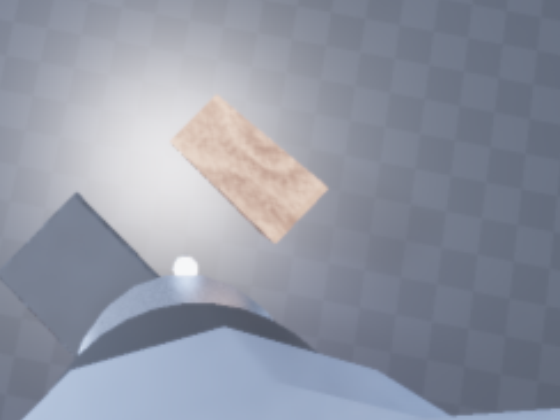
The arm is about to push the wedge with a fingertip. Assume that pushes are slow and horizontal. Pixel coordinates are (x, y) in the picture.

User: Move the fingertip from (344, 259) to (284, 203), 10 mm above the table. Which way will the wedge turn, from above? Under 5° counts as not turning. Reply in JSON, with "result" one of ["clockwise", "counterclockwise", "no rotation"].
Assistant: {"result": "no rotation"}
